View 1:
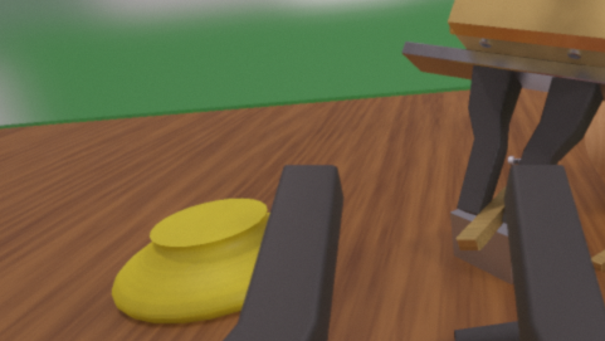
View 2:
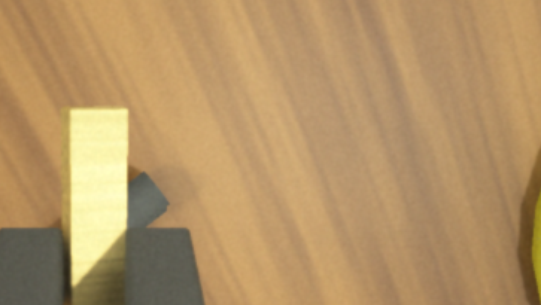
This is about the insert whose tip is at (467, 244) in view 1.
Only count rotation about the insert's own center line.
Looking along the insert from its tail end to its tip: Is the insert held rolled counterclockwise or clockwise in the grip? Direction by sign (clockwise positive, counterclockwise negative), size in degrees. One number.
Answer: 19
